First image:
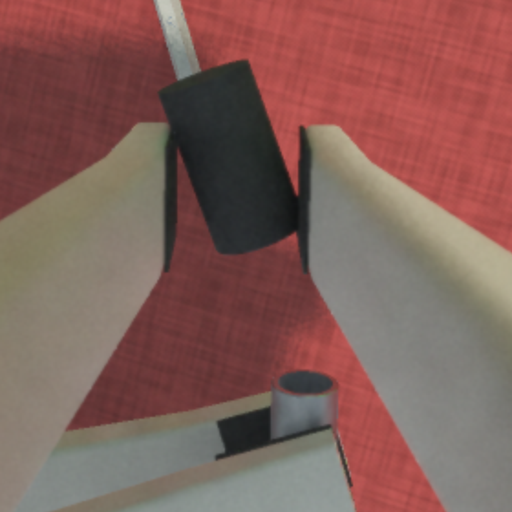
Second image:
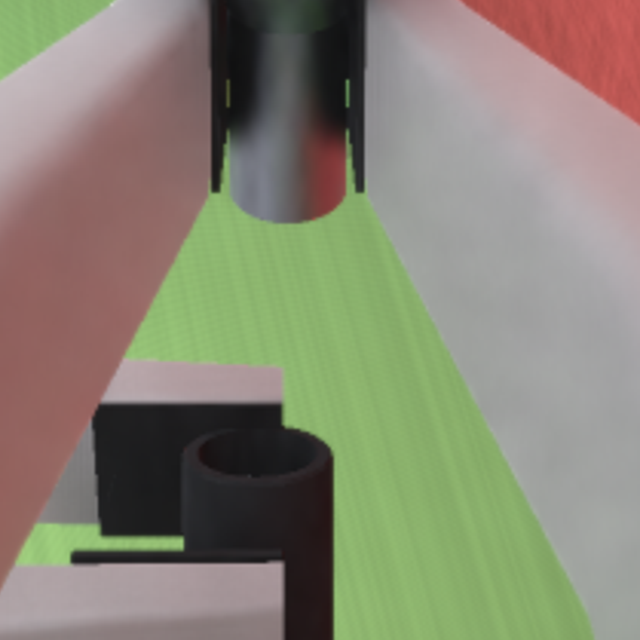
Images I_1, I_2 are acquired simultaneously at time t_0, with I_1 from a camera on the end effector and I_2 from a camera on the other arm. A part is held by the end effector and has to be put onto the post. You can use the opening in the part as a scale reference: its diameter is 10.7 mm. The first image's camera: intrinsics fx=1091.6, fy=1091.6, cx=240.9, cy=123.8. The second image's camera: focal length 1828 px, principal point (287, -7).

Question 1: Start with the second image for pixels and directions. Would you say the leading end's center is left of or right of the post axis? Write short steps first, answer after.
Leading end at (257, 452), post at (287, 190)
Gap along the axis ≈ 23.3 mm
Pushed straight on, it lands at (255, 240)
Its miss has a component of 33.0 px left
Scale that way ≈ 11.86 px/mm
Offset = 33.0 / 11.86 = 2.8 mm
So: Left
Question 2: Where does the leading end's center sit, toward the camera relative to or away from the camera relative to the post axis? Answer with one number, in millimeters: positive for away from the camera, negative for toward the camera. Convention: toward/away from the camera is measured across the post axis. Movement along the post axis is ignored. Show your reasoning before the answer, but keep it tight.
The second image: leading end at (257, 452), post at (287, 190)
The first image: leading end at (261, 235), post at (305, 382)
Let g be the gap along the axis, d the offset away from the second image's camera, and s the offset to the right in the second image
s ≈ -2.8 mm
In the second image it looks 23.1 mm out along the axis: 0.82 g - 0.58 d - 0.01 s = 23.1
In the first image it looks -6.9 mm across the axis (right is positive): 1.0 d - 0.06 s = -6.9
Solving: g = 23.1 mm, d = -7.1 mm
So: -7.1
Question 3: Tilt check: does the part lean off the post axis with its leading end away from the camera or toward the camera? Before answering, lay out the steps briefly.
Leading end at (257, 452)
10 mm back along its center line: (258, 558)
If it were straight, that would be at (258, 534)
The difference has a component of 29.0 px toward the camera
At about 8.29 px/mm, that's 29.0 / 8.29 = 3.5 mm
Its back end leans asin(3.5 / 10) = 20° that way, so its leading end points away from the camera
So: Away
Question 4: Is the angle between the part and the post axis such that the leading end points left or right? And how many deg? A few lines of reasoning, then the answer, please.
Leading end at (257, 452)
10 mm back along its center line: (258, 558)
If it were straight, that would be at (258, 534)
The difference has a component of 0.2 px right
At about 11.03 px/mm, that's 0.2 / 11.03 = 0.0 mm
Its back end leans asin(0.0 / 10) = 0° that way
So: 0°
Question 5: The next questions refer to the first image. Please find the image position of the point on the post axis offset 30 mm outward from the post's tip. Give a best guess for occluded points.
(310, 186)
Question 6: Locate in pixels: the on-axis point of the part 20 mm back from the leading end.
(213, 105)
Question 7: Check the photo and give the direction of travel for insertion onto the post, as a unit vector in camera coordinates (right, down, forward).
[-0.02, 0.98, 0.18]
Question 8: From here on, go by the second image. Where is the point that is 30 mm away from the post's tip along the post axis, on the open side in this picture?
(287, 452)
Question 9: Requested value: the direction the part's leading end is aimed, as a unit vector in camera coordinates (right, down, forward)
[-0.01, -0.99, -0.15]
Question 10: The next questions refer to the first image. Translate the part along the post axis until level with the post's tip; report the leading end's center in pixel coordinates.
(257, 389)
